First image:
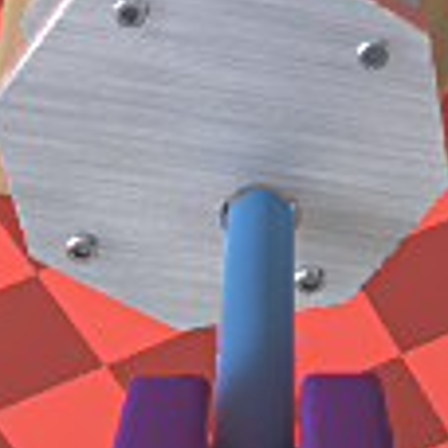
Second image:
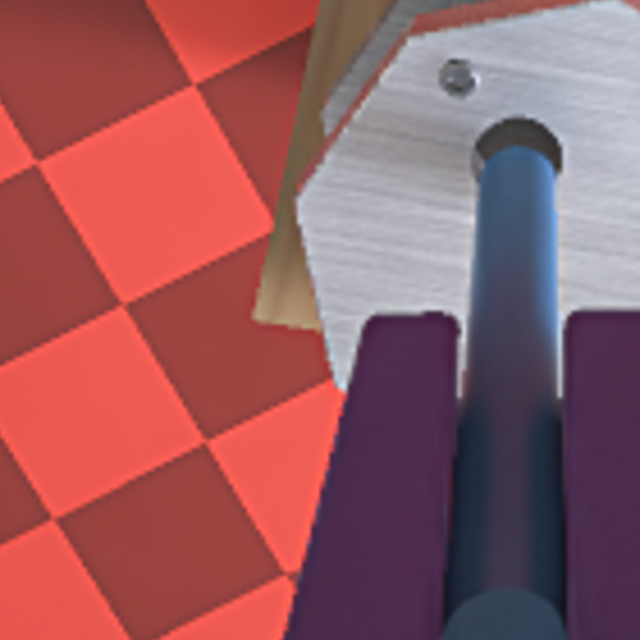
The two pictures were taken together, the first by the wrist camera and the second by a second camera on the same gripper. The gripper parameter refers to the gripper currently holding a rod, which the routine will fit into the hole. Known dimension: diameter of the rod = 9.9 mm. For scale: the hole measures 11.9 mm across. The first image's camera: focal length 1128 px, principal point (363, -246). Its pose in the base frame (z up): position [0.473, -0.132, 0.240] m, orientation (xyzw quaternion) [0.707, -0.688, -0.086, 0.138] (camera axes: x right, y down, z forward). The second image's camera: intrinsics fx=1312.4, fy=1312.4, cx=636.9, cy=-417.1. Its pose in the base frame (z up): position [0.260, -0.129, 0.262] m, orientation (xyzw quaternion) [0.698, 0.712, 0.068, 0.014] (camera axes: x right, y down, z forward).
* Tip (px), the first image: (260, 217)
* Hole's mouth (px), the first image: (260, 216)
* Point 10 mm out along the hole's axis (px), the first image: (259, 266)
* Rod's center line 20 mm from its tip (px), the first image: (257, 325)
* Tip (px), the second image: (517, 183)
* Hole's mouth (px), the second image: (517, 160)
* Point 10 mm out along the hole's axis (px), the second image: (515, 206)
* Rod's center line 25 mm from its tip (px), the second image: (513, 314)
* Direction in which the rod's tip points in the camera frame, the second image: [-0.07, -0.12, 0.99]
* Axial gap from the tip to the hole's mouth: 2.3 mm
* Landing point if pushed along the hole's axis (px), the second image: (517, 173)
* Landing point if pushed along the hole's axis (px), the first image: (260, 206)

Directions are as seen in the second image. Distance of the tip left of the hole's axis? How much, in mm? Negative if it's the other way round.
-0.1

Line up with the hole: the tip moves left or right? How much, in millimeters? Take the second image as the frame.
0.1 mm left

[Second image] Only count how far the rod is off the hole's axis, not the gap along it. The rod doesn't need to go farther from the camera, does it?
No, it doesn't.

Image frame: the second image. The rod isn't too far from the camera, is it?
Yes, it is.

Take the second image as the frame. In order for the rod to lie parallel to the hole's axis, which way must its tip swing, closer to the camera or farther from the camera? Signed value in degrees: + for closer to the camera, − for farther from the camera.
0

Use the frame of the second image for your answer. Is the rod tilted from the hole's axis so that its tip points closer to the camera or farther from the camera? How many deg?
0°

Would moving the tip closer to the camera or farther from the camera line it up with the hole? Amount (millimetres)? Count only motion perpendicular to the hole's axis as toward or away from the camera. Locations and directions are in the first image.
1.8 mm farther

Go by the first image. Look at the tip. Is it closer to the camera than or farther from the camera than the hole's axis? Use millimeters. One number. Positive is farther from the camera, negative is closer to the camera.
-1.8
